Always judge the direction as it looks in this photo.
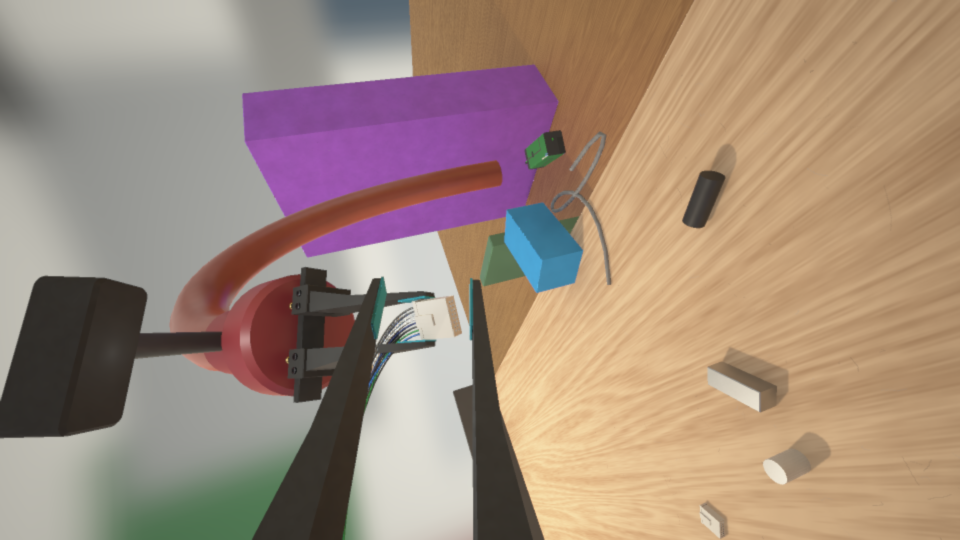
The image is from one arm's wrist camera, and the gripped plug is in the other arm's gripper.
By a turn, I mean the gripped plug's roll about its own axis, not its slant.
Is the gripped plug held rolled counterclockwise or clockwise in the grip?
counterclockwise
